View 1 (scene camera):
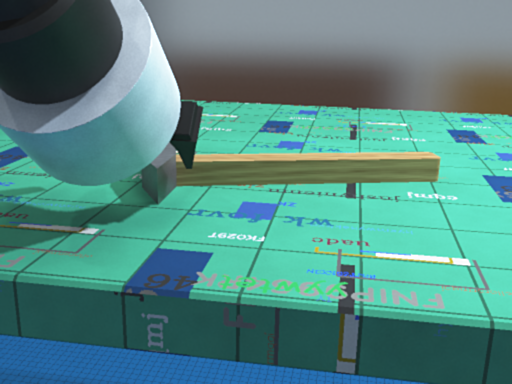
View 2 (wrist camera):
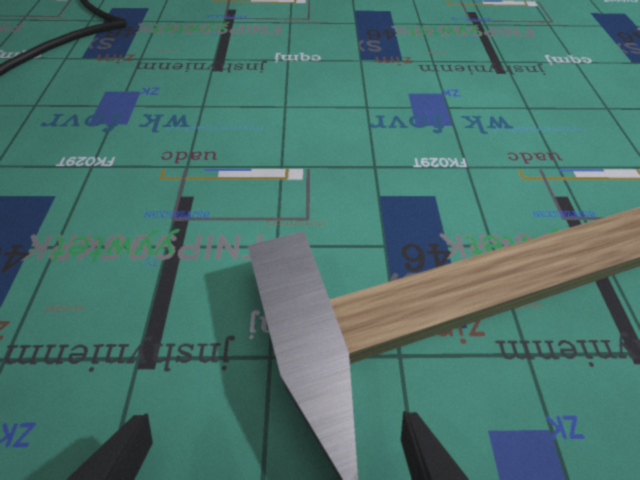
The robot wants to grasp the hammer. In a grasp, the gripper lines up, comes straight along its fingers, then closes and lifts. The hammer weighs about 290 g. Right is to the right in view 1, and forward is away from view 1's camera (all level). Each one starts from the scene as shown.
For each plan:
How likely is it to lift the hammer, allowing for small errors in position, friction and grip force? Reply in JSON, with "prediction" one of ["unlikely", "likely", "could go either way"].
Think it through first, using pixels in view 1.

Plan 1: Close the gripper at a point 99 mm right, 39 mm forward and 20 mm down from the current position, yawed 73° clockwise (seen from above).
Open fingertips: (280, 163) and (299, 190)
Their height above the table: 3 mm
Way in: the body of the gripper hits the hammer at (158, 149).
Answer: {"prediction": "unlikely"}

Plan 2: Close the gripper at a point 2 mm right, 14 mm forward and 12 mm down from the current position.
Open fingertips: (89, 167) and (194, 174)
Their height above the table: 11 mm
Way in: clear.
The fingers overlap it by 24 mm from their tips.
Width at the pads: 21 mm
Once gripped, the pads press on it about 10° from head-on.
Weight: about 290 g
Center of mass: (178, 165)
The pads can hold that.
Answer: {"prediction": "likely"}

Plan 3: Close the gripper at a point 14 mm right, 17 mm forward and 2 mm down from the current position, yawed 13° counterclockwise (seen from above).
Open fingertips: (103, 154) and (214, 155)
Their height above the table: 21 mm
Way in: clear.
The fingers overlap it by 8 mm from their tips.
Width at the pads: 21 mm
Once gripped, the pads press on it head-on.
Weight: about 290 g
Center of mass: (178, 165)
The pads can hold that.
Answer: {"prediction": "likely"}

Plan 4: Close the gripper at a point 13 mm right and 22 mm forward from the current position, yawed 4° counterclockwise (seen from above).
Open fingertips: (105, 148) and (212, 153)
Their height above the table: 22 mm
Way in: clear.
The fingers overlap it by 6 mm from their tips.
Width at the pads: 22 mm
Once gripped, the pads press on it about 10° from head-on.
Weight: about 290 g
Center of mass: (178, 165)
The pads can hold that.
Answer: {"prediction": "likely"}

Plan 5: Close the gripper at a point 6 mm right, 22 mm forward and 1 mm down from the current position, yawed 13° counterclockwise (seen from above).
Open fingertips: (93, 152) and (202, 152)
Their height above the table: 21 mm
Way in: clear.
The fingers overlap it by 7 mm from their tips.
Width at the pads: 21 mm
Once gripped, the pads press on it head-on.
Weight: about 290 g
Center of mass: (178, 165)
The pads can hold that.
Answer: {"prediction": "likely"}
